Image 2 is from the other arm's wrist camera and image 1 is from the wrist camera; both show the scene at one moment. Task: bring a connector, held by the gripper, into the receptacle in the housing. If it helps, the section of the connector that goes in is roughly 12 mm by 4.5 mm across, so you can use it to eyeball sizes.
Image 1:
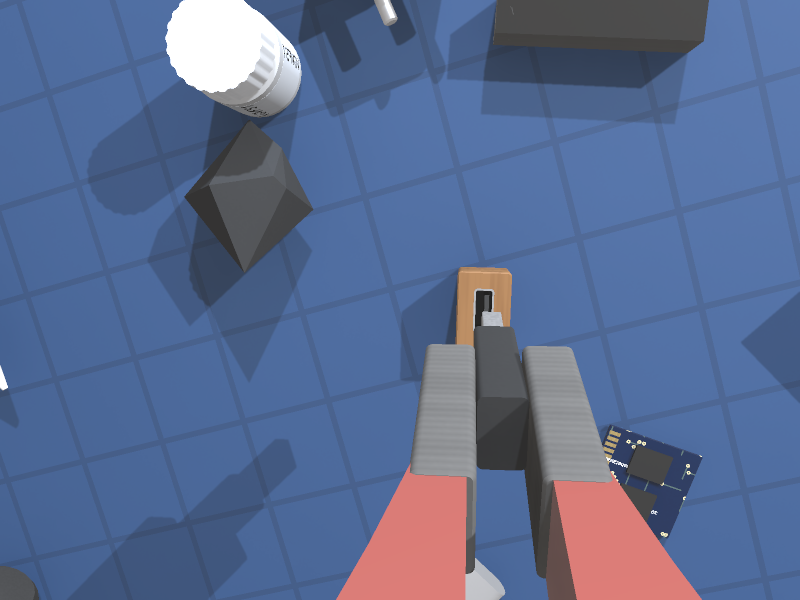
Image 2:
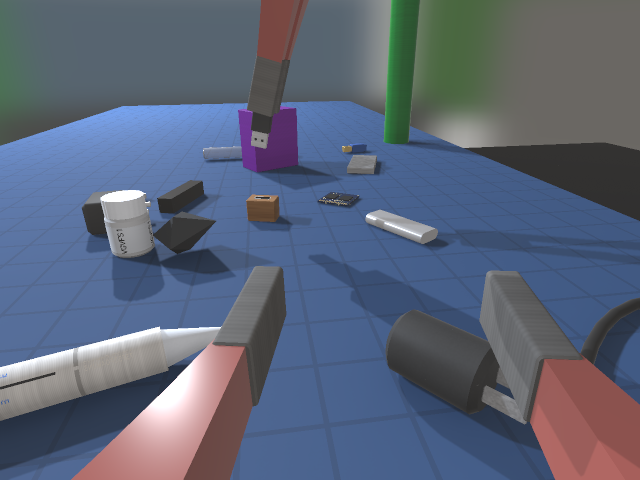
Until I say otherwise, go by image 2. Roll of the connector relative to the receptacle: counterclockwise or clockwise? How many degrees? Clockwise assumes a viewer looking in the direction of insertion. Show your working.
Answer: Across its leading end, its midline runs from (251, 145) to (266, 148)
Matched to the receptacle, that would run from (251, 144) to (266, 148)
So it's rolled about 1° counterclockwise
So: 1 degree counterclockwise

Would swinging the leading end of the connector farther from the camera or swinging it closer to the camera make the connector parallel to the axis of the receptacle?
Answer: Closer

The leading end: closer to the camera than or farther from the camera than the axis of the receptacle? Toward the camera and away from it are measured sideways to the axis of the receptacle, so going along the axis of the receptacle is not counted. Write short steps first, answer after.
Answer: Leading end at (258, 146), receptacle at (262, 197)
Gap along the axis ≈ 42.0 mm
Pushed straight in, it lands at (262, 197)
Its miss has a component of 0.3 px farther from the camera
Scale that way ≈ 0.37 px/mm
Offset = 0.3 / 0.37 = 0.8 mm
So: Farther

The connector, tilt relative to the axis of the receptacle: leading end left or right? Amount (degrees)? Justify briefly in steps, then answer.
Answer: Leading end at (258, 146)
20 mm back along its center line: (262, 120)
If it were straight, that would be at (256, 120)
The difference has a component of 5.1 px right
At about 1.31 px/mm, that's 5.1 / 1.31 = 3.9 mm
Its tail end leans asin(3.9 / 20) = 11° that way, so its leading end points left
So: 11 degrees left

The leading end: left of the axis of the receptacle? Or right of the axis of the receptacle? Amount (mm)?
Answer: 0.2 mm left
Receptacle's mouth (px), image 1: (483, 311)
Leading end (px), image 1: (490, 335)
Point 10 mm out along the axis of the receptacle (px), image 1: (484, 316)
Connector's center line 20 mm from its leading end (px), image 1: (494, 370)
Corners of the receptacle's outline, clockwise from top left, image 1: (476, 290), (492, 291), (490, 331), (474, 330)
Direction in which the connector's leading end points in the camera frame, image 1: [0.09, -0.32, 0.94]
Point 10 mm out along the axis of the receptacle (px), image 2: (261, 186)
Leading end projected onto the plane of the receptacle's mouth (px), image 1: (485, 309)

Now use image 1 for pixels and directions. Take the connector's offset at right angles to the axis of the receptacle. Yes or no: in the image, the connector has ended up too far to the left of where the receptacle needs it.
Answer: No

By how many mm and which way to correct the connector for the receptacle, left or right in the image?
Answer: 0.6 mm left
